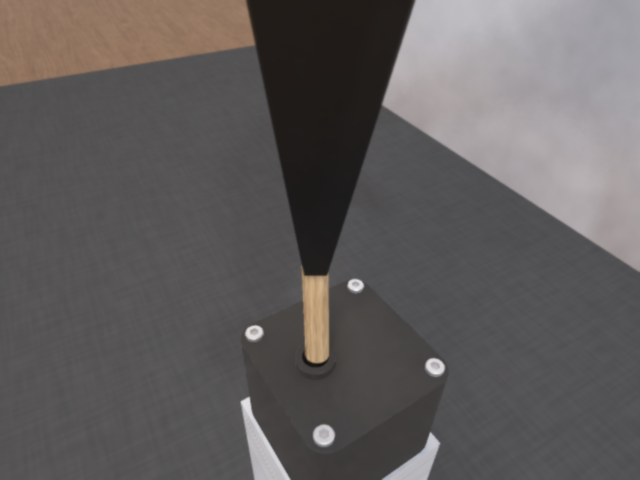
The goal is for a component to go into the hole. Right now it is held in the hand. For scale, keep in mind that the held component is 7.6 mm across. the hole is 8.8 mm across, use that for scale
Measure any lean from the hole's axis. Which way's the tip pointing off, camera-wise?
Toward the camera.
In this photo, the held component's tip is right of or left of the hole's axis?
Right
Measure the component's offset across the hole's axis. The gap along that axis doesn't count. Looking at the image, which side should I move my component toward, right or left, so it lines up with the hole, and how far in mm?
Left, 0.6 mm
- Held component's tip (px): [317, 354]
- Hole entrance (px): [315, 356]
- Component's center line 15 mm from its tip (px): [316, 319]
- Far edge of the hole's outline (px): [315, 345]
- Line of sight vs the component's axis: 44 degrees
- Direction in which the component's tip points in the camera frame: [0.01, 0.84, 0.54]
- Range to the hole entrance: 15.8 cm
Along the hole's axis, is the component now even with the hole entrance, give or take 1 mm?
Yes
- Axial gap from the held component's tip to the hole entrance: 0.7 mm
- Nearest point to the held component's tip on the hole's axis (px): [315, 355]
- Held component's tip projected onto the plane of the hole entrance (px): [317, 355]
